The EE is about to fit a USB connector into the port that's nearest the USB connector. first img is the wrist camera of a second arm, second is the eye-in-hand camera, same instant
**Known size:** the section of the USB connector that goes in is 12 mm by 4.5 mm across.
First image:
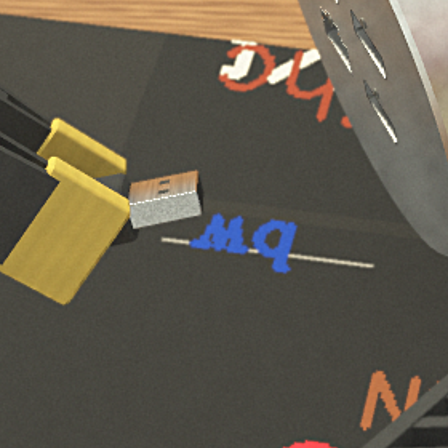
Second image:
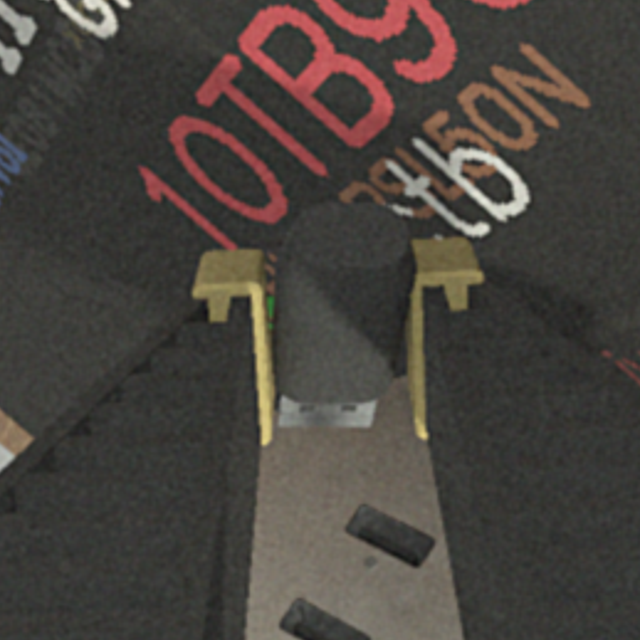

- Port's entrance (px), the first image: x=380, y=112
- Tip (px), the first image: x=200, y=192
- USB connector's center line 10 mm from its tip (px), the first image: x=142, y=203
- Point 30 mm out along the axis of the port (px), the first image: x=230, y=175
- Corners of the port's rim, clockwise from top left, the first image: x=364, y=79, x=393, y=127, x=396, y=144, x=367, y=97
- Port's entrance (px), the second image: x=389, y=535
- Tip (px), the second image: x=324, y=411
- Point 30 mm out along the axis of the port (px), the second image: x=368, y=427
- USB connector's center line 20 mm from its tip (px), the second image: x=335, y=338
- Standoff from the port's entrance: 36.2 mm
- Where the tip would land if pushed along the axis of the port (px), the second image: x=355, y=544
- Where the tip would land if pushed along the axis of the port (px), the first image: x=386, y=112
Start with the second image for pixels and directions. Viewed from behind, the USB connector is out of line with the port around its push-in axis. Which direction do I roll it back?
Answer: Clockwise
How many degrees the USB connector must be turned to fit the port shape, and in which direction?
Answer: 34.8° clockwise
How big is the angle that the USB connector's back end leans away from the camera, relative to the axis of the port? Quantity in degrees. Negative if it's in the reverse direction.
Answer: -10.1
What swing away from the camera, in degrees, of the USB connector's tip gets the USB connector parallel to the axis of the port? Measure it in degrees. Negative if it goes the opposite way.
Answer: -10.1
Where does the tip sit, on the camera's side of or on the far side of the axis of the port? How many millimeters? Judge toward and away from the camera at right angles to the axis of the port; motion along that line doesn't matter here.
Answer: 0.3 mm to the camera's side
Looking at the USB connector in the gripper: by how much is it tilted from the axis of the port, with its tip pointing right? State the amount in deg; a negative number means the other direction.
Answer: -9.5
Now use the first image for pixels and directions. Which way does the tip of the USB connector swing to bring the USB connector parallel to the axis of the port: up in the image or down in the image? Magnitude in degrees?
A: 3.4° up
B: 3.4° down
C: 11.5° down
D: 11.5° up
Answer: D
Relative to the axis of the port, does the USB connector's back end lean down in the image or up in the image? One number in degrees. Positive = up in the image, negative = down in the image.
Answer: 11.5
